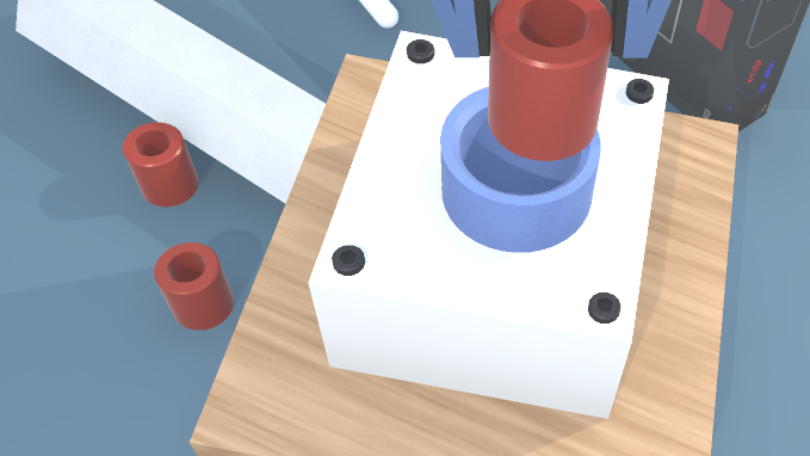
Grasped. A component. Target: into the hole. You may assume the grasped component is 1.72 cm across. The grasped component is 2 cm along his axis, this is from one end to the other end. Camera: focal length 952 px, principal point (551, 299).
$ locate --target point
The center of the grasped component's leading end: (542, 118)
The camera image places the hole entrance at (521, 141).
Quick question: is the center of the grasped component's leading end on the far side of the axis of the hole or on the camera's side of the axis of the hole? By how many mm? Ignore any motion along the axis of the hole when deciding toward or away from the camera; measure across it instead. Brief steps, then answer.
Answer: Bottom at (542, 118), hole at (521, 141)
Gap along the axis ≈ 14.1 mm
Pushed straight in, it lands at (537, 175)
Its miss has a component of 33.0 px towards the camera
Scale that way ≈ 4.54 px/mm
Offset = 33.0 / 4.54 = 7.3 mm
Answer: camera's side, 7.3 mm
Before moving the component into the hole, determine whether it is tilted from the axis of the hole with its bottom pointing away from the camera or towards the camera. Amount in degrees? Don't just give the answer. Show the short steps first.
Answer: If it were straight, the component would be seen about 43° from end-on
It's seen about 43° from end-on
Its tail end leans 43 - 43 = 0°
Answer: 0 deg
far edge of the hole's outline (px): (525, 95)
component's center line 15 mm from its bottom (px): (550, 46)
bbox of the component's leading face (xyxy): [488, 78, 597, 160]
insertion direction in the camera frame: [-0.08, 0.52, 0.85]
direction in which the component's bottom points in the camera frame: [-0.08, 0.52, 0.85]
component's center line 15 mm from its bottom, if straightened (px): (550, 45)
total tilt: 0 deg
